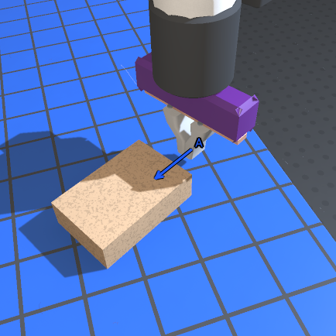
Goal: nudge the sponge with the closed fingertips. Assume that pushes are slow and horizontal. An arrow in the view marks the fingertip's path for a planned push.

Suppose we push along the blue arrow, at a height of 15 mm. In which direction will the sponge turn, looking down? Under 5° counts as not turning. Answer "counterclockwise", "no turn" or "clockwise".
no turn
